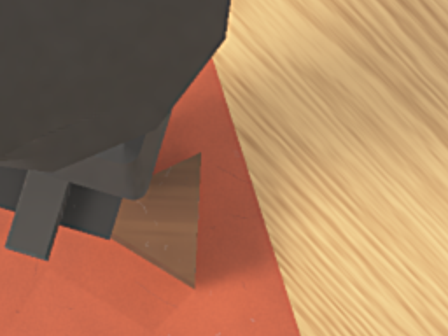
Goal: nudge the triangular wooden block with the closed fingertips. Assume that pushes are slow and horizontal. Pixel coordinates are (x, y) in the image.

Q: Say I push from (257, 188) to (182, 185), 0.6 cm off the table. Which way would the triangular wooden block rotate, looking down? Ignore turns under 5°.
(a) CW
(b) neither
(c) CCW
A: c
